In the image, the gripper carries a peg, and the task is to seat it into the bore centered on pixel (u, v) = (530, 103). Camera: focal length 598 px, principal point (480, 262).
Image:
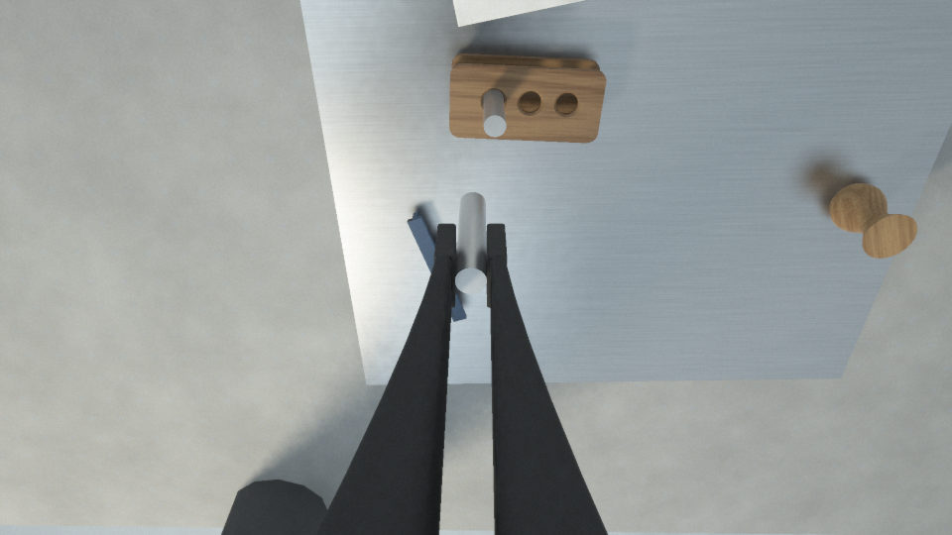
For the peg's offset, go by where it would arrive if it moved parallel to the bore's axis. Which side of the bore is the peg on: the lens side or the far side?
the far side
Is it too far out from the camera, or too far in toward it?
Too far out from the camera, 7.2 mm.
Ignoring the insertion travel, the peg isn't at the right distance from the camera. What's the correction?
Bring it closer to the camera.
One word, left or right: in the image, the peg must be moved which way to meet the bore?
right
